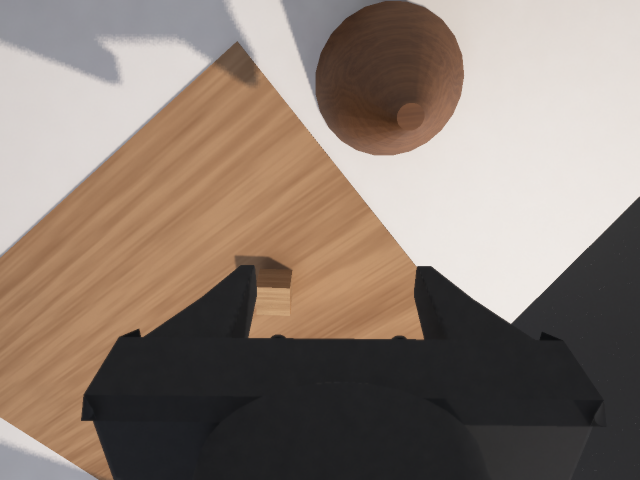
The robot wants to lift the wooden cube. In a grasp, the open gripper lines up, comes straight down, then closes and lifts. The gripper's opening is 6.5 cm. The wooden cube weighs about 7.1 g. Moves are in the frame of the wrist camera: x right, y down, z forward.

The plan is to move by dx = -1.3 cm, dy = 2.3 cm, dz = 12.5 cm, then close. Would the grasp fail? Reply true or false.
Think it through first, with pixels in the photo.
Open fingertips: [263, 296] and [358, 297]
Their height above the table: 1.5 cm
Way in: a finger hits the wooden cube at [261, 296].
Answer: true

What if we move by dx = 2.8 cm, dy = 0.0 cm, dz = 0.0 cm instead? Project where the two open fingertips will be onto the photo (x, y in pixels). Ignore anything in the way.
[323, 279] and [482, 280]

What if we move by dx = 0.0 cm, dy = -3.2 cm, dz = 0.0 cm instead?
[256, 201] and [415, 202]

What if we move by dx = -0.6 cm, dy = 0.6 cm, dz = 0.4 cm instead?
[243, 292] and [398, 293]

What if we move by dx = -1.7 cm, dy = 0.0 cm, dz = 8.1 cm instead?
[246, 267] and [357, 268]

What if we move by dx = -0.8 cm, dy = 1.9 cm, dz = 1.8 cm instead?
[245, 318] and [389, 319]

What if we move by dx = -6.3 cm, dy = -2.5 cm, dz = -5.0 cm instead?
[24, 210] and [240, 210]

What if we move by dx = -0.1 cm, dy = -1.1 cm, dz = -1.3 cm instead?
[247, 253] and [418, 254]

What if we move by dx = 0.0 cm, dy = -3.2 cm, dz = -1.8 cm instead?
[249, 198] and [425, 199]
